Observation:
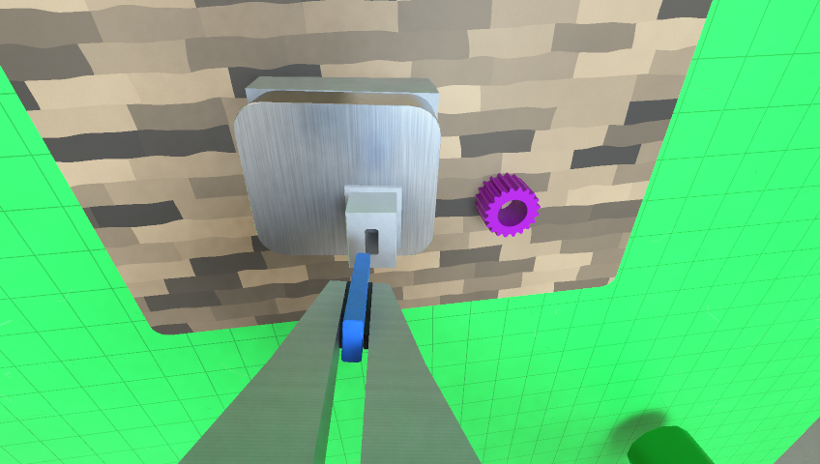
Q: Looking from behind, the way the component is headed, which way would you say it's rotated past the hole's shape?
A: Clockwise.
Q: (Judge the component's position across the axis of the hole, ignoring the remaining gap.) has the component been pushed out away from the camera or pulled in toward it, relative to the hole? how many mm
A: pulled in toward the camera, 2 mm
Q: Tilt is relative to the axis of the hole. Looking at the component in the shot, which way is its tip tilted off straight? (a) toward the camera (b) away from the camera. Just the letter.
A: b
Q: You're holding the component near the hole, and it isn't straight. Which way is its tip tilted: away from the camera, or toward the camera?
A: away
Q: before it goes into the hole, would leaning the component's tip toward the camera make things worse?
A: no
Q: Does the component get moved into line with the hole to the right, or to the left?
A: right
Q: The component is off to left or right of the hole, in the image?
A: Left
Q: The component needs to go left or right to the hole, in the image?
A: Right
